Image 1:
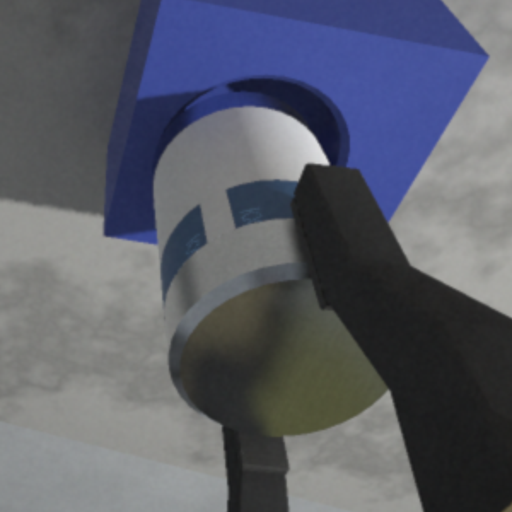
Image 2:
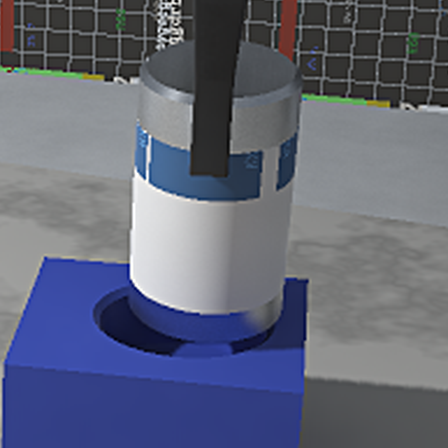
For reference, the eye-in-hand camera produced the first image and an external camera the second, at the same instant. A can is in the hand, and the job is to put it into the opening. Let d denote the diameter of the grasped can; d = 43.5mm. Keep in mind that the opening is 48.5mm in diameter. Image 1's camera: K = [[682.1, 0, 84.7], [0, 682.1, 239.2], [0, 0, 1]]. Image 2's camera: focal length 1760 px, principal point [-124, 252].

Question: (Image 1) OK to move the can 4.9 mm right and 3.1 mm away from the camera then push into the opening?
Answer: No. Tilt the can's tail end 2.7 deg left and 5.8 deg away from the camera, pivoting on its leading end. Then make that move, and push it straight in.
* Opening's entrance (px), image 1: [250, 161]
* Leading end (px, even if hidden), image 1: [232, 164]
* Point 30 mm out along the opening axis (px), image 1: [266, 232]
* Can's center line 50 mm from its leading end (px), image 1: [265, 279]
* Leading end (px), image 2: [204, 307]
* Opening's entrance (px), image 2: [183, 317]
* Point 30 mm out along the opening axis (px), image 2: [189, 221]
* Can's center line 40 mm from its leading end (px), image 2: [212, 184]
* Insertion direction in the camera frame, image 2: [0.01, 0.92, 0.39]
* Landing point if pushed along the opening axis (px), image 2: [203, 320]
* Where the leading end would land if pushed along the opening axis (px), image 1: [230, 156]
